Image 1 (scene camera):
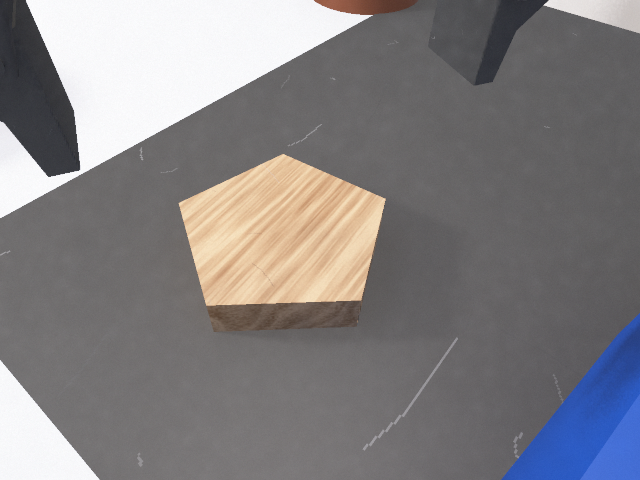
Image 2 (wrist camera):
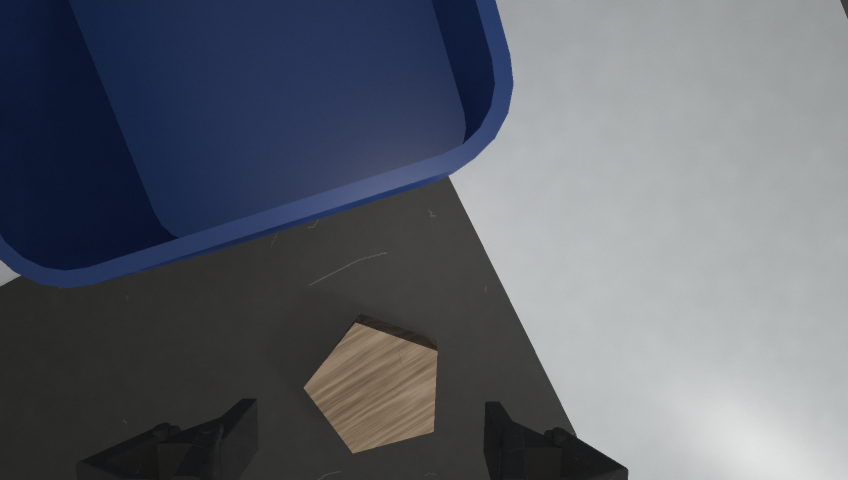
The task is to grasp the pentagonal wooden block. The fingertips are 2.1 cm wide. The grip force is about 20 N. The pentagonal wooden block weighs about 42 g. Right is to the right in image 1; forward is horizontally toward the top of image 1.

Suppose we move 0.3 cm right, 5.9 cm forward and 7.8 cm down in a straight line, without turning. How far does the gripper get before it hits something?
About 8.6 cm
